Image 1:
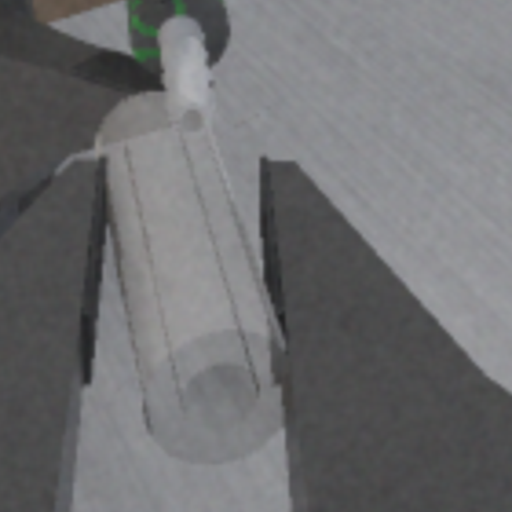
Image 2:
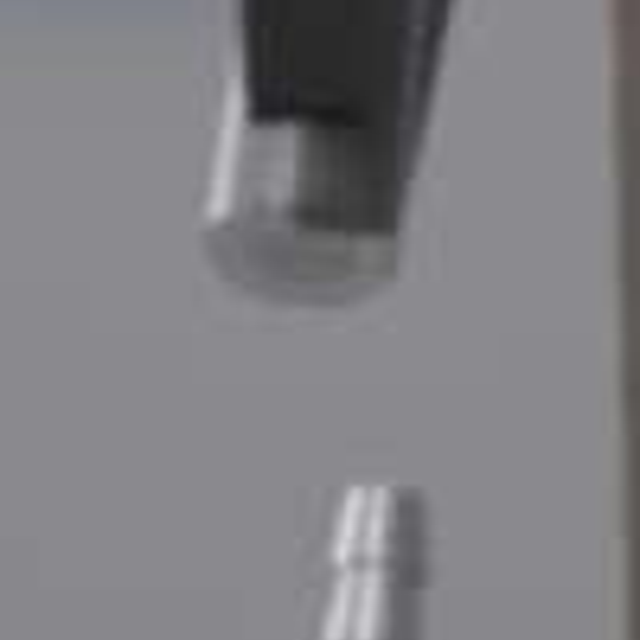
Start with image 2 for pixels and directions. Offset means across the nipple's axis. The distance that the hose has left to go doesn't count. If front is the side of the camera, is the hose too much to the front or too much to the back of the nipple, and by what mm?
Too much to the front, 3.7 mm.

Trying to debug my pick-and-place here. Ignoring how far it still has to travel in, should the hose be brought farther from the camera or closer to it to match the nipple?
Farther

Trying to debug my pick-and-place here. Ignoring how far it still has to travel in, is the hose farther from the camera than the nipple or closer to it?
Closer

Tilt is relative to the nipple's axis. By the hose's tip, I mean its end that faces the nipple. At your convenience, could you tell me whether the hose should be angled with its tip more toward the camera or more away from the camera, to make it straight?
Away

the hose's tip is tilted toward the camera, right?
yes

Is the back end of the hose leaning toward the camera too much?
No

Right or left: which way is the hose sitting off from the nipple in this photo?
left

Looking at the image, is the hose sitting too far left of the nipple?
Yes
